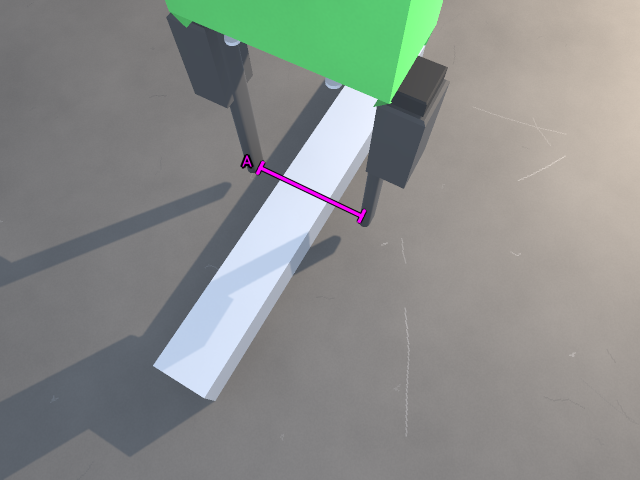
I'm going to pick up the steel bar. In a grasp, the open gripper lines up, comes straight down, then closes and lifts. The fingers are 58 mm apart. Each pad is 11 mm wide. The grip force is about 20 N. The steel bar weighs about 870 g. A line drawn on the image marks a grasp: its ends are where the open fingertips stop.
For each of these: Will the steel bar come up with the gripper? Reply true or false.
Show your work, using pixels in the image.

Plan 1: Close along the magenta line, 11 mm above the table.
Open fingertips: (260, 167) and (361, 216)
Way in: clear.
The fingers overlap it by 10 mm from their tips.
Width at the pads: 25 mm
Once gripped, the pads press on it head-on.
Weight: about 870 g
Center of mass: (310, 191), 0 mm horizontally from the middle of where it's gripped
The pads can hold that.
Answer: true
